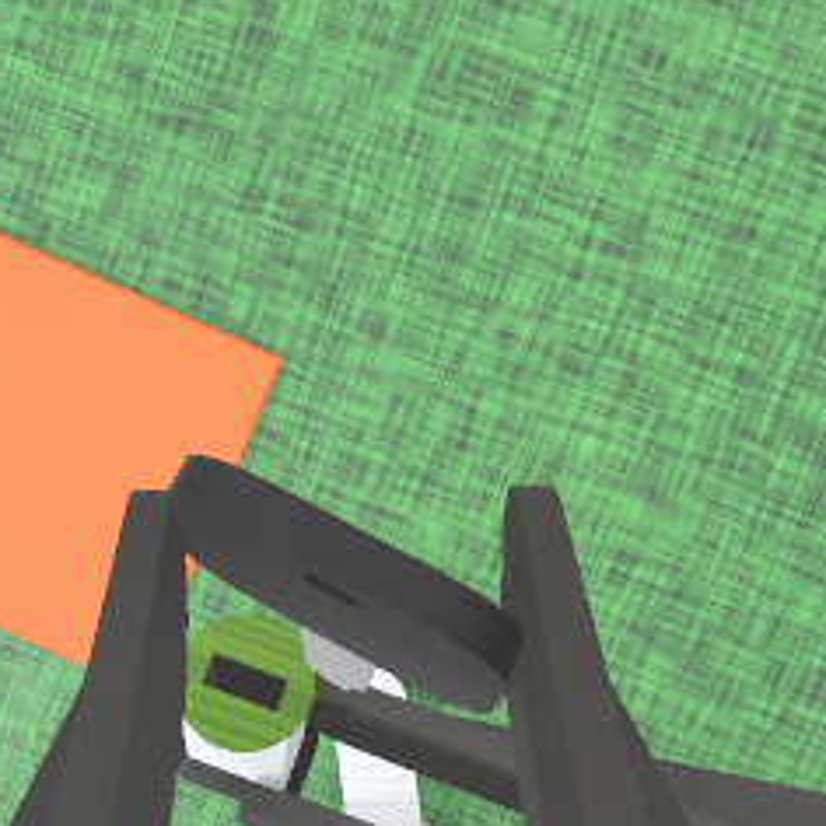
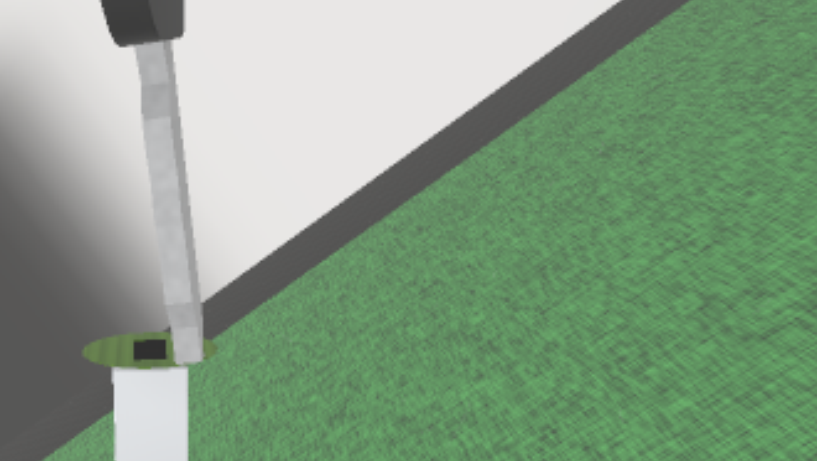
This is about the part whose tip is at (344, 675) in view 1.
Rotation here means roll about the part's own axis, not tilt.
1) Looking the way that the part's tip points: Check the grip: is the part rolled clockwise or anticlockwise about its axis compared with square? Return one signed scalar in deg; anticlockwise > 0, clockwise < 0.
-29
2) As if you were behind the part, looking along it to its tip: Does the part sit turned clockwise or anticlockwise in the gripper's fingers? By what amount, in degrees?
Clockwise, 29 degrees
